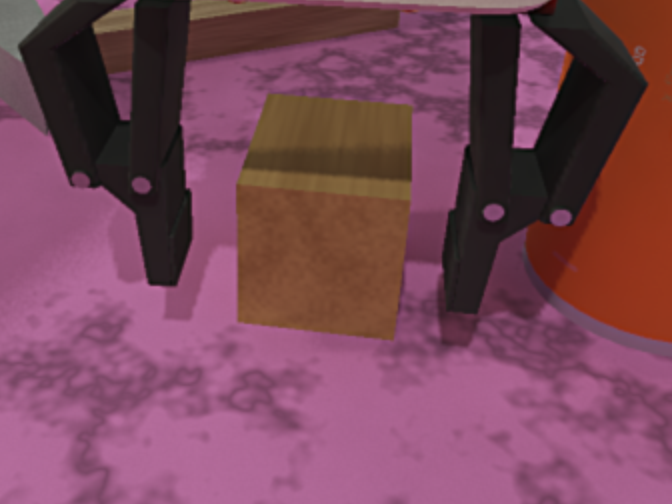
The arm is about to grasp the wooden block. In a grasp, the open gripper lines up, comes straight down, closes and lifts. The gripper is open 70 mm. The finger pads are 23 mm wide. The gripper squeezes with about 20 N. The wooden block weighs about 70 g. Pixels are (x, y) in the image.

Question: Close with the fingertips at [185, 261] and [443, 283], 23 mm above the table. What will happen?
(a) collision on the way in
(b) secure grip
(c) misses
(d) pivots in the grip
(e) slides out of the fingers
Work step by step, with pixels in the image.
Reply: Way in: clear.
The fingers overlap it by 25 mm from their tips.
Width at the pads: 44 mm
Once gripped, the pads press on it head-on.
Weight: about 70 g
Center of mass: [327, 210], 25 mm horizontally from the middle of where it's gripped
The pads can hold that.
Answer: b
